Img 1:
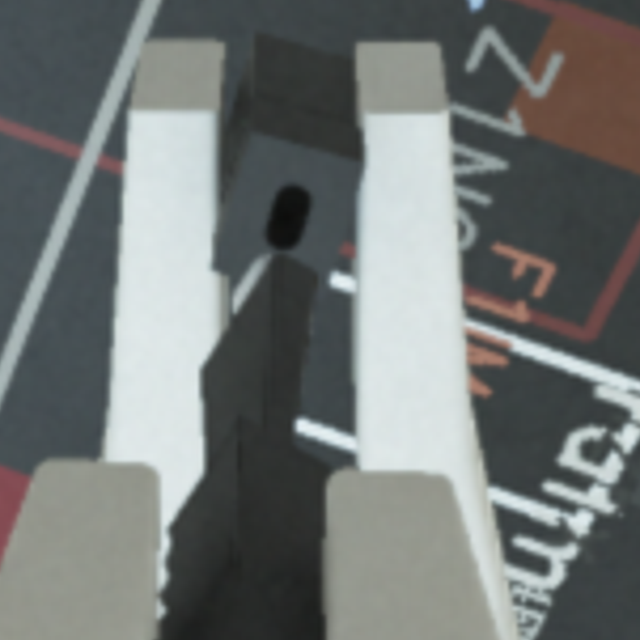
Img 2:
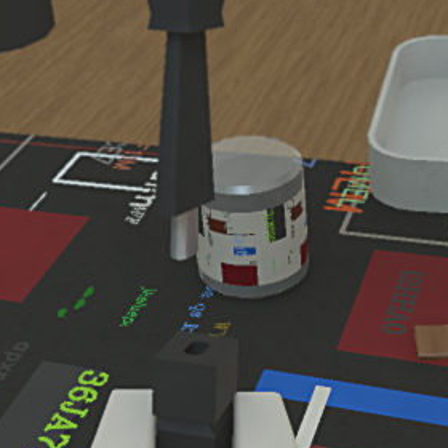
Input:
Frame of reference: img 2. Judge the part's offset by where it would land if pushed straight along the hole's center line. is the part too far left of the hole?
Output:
yes

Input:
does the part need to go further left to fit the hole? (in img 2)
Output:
no

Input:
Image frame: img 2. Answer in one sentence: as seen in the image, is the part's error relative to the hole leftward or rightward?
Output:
Its error is leftward.

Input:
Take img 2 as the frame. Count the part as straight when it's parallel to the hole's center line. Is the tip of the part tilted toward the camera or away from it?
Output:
away

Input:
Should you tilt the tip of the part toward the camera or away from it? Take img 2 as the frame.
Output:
toward

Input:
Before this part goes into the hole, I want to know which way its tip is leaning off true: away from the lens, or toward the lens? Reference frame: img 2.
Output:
Away from the lens

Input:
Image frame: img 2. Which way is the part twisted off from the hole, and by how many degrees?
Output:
Clockwise, 15°
